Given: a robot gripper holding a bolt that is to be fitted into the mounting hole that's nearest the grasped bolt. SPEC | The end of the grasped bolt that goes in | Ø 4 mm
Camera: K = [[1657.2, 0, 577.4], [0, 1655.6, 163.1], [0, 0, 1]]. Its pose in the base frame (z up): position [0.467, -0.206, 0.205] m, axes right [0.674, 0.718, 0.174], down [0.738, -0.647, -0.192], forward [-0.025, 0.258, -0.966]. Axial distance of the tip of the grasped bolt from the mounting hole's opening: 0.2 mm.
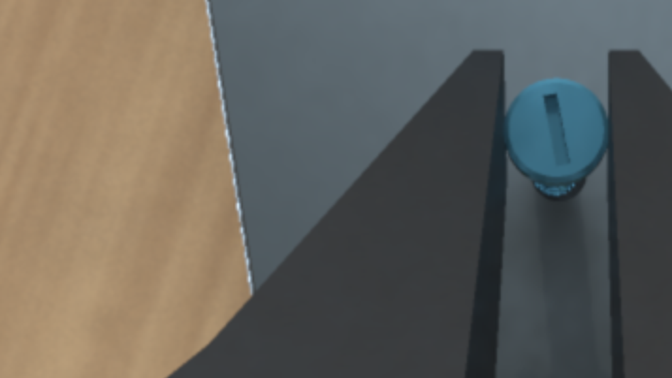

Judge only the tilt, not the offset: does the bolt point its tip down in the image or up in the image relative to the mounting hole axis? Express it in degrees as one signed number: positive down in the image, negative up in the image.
-2
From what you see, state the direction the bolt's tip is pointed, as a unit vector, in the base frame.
[0.06, 0.16, -0.99]
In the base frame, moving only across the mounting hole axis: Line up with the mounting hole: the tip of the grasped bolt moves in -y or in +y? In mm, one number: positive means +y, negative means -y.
0.2
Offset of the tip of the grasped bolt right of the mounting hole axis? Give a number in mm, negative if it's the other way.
-0.3
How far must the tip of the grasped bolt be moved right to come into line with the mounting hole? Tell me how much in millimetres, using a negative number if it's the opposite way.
0.3
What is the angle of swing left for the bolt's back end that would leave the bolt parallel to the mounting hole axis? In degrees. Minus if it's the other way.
1
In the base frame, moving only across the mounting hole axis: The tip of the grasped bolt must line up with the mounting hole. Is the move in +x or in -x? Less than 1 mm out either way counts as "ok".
ok
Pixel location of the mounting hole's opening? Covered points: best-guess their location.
x=558, y=173
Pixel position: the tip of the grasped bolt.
x=555, y=173
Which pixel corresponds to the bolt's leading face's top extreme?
x=555, y=151
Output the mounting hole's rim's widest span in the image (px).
56 px
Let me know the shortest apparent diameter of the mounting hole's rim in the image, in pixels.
55 px
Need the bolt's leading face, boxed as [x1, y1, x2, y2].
[532, 151, 577, 195]
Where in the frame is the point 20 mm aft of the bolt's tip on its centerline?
x=556, y=138
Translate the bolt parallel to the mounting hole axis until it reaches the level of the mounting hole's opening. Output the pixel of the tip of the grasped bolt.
x=555, y=173
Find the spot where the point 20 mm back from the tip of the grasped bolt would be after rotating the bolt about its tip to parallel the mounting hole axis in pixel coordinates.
x=551, y=131
